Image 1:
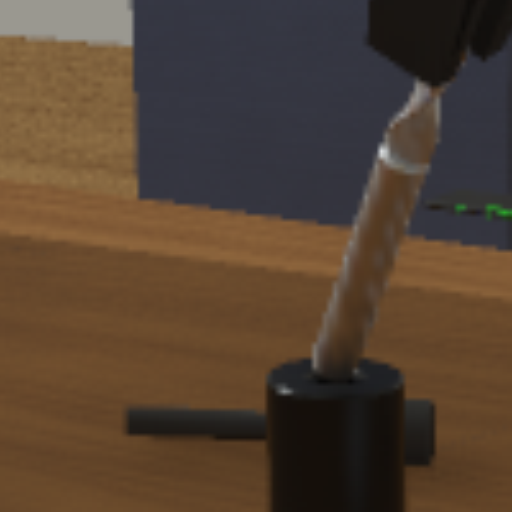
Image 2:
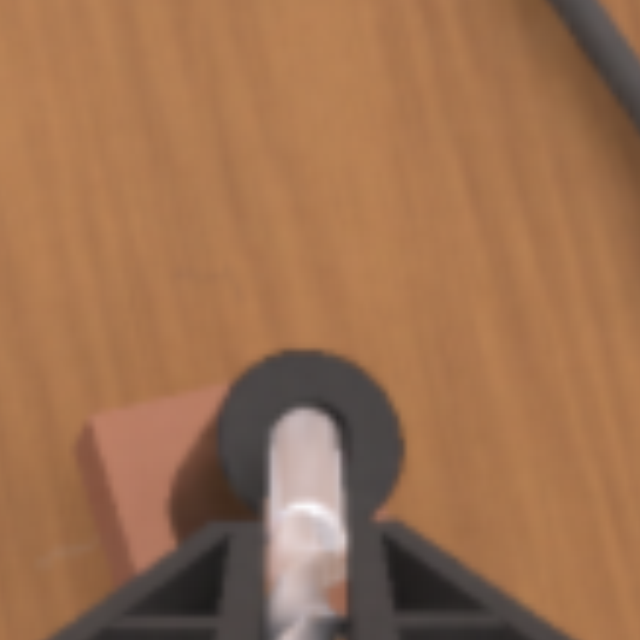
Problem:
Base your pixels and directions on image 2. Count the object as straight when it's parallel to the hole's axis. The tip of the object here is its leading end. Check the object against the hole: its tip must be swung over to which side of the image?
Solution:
Left

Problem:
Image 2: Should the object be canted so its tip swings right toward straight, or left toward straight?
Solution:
Left

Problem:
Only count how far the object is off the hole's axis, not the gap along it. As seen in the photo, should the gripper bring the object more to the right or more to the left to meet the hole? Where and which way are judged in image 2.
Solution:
It should bring it more to the right.

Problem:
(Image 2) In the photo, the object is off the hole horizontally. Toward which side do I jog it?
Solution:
The right side

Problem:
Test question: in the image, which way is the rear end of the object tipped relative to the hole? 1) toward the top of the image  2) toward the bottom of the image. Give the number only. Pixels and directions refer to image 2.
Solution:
2
